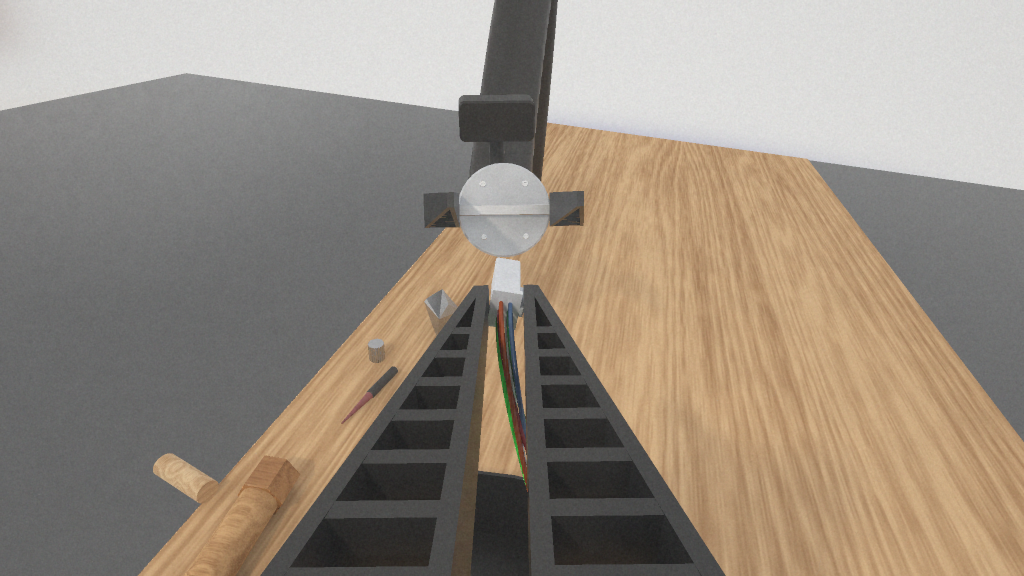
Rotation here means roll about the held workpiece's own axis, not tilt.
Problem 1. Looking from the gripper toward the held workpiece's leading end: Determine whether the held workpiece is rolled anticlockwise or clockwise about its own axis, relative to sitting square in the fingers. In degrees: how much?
11° clockwise

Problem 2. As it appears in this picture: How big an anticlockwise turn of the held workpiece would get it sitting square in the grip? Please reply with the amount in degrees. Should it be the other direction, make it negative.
+11

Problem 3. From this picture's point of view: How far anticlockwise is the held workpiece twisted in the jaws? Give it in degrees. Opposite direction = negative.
-11

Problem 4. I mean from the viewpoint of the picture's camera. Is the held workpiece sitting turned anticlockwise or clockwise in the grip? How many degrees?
11° clockwise
